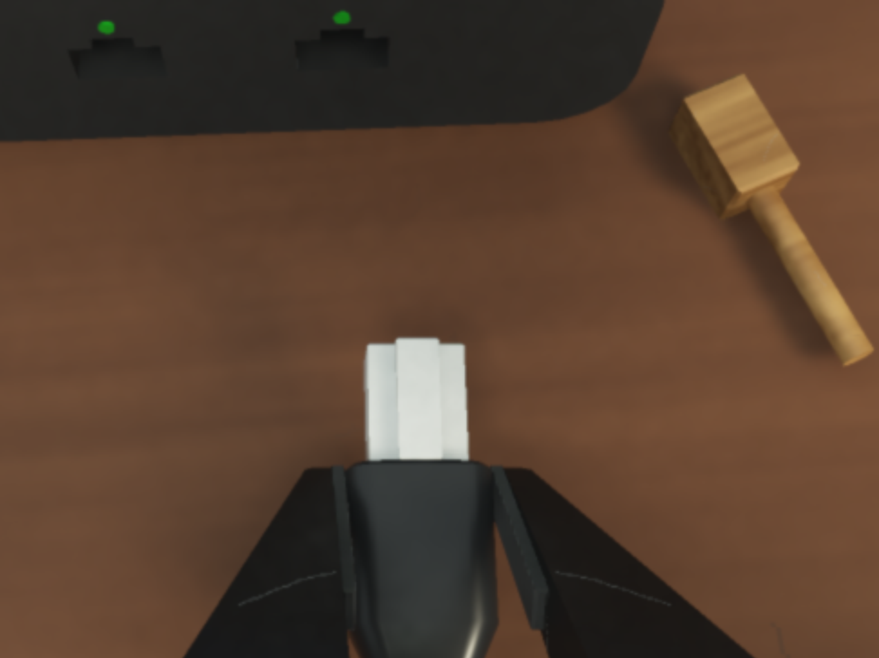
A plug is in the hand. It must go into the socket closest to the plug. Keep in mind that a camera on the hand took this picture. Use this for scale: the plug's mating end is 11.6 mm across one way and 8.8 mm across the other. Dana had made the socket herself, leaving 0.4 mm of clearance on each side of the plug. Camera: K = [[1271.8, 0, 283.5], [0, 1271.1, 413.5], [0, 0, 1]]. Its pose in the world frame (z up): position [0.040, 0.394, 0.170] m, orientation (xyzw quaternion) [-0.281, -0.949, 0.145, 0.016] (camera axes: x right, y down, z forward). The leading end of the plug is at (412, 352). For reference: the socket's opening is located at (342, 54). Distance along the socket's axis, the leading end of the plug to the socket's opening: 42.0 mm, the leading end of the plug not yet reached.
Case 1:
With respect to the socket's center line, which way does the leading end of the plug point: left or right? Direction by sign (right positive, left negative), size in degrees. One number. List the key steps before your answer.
Leading end at (412, 352)
30 mm back along its center line: (419, 595)
If it were straight, that would be at (423, 594)
The difference has a component of 3.3 px left
At about 8.59 px/mm, that's 3.3 / 8.59 = 0.4 mm
Its tail end leans asin(0.4 / 30) = 1° that way, so its leading end points right
Answer: 1

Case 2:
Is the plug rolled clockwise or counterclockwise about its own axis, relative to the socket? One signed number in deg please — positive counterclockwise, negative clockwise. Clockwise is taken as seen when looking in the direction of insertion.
-3

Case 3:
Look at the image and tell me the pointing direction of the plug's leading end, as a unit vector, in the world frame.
[-0.54, -0.84, 0.01]

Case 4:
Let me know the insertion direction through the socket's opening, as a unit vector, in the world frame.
[-0.53, -0.85, 0.00]

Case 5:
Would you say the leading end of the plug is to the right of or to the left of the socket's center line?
Right

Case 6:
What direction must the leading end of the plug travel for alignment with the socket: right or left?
Left

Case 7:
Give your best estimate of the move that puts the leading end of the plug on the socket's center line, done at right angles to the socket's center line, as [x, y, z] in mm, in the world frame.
[6.5, -4.0, 0.5]

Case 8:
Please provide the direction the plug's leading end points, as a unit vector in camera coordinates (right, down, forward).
[0.00, -0.96, 0.27]

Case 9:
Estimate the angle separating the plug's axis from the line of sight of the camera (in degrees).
72°

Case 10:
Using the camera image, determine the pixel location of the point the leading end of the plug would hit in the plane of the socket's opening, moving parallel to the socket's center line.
(400, 54)
